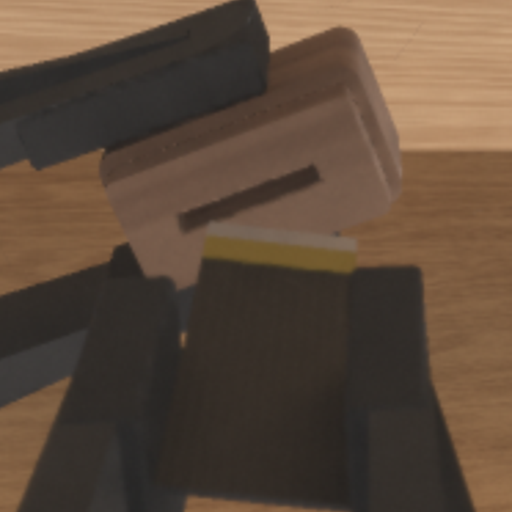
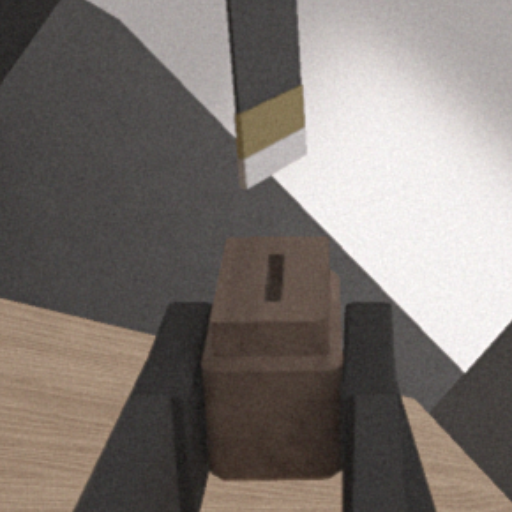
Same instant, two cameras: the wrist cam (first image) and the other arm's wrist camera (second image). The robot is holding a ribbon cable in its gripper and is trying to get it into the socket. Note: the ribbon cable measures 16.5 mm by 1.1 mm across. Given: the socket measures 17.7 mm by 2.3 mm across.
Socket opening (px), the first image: [248, 199]
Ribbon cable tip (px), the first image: [282, 234]
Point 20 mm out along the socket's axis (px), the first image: [240, 268]
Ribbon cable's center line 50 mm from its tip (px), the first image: [258, 444]
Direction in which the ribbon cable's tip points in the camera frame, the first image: [-0.01, -0.45, 0.90]
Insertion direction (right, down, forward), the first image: [-0.02, -0.47, 0.88]
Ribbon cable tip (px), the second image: [274, 170]
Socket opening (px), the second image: [274, 275]
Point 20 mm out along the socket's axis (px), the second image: [268, 135]
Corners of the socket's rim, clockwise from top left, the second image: [268, 252], [284, 252], [280, 300], [263, 301]
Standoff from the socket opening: 13.7 mm
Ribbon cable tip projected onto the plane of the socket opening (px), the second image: [278, 263]
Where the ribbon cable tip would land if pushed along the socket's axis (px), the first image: [285, 188]

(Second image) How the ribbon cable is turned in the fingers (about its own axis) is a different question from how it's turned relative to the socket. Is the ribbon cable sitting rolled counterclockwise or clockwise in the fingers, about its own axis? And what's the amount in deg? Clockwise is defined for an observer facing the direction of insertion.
Clockwise, 10 degrees

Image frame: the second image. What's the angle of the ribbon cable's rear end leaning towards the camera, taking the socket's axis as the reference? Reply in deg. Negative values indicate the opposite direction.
0

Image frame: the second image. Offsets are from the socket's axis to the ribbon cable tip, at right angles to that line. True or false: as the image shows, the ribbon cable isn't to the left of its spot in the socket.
True

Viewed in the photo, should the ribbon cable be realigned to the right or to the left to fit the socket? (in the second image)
Left

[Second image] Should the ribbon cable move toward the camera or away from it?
toward

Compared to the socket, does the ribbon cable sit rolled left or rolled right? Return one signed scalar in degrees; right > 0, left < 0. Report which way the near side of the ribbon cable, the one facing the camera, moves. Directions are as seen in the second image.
-28

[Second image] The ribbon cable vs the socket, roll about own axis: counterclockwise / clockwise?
Clockwise

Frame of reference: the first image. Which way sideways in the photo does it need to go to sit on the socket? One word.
left

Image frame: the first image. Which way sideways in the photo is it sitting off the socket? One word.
right

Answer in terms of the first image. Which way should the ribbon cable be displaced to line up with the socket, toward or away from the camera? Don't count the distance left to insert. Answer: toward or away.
away

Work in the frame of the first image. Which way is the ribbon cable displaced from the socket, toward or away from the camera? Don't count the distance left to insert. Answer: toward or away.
toward
